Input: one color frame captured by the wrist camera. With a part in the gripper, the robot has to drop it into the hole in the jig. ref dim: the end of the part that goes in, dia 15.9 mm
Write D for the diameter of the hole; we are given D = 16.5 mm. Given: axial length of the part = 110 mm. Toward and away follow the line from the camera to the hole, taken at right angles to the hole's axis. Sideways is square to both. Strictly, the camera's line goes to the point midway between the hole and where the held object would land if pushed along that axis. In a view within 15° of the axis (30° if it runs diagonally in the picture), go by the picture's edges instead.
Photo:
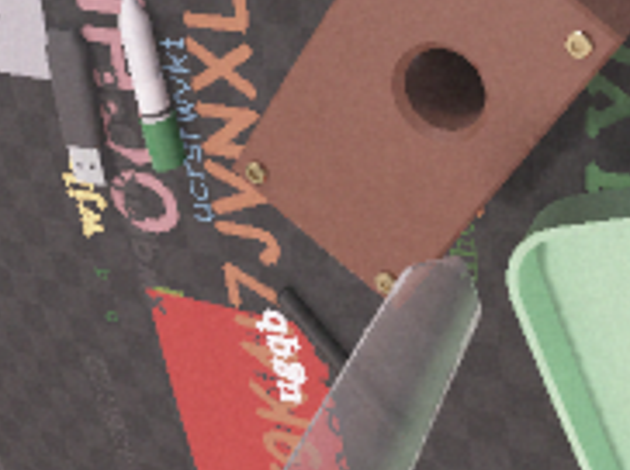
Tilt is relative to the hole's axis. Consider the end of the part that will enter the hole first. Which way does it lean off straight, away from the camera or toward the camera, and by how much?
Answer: Away from the camera, 9.2°
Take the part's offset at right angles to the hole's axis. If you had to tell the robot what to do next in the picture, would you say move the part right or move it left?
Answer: I'd say move it left.
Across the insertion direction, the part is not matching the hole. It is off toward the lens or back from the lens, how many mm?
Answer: Back from the lens, 19.9 mm.
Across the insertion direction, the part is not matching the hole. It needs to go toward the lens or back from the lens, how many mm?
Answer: Toward the lens, 19.9 mm.
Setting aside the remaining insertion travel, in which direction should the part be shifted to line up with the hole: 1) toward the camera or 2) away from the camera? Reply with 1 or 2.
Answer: 1
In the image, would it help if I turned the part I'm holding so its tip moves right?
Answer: Yes
